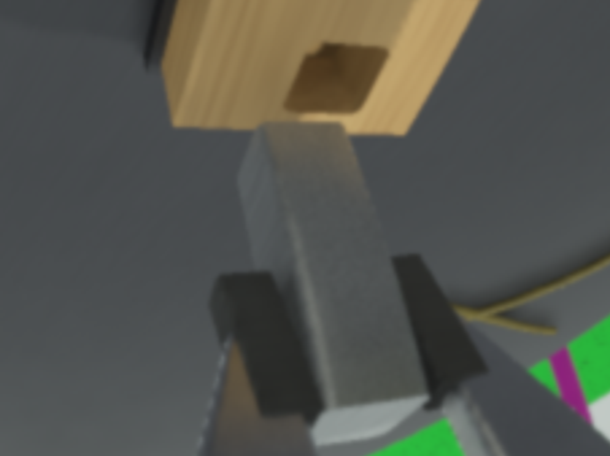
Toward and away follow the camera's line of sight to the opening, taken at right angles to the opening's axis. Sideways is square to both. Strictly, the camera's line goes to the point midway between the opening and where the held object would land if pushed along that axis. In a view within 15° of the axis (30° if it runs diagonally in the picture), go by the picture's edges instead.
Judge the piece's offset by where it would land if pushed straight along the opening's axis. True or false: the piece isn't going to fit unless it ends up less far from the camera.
True
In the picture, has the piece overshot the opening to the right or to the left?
It has overshot to the left.
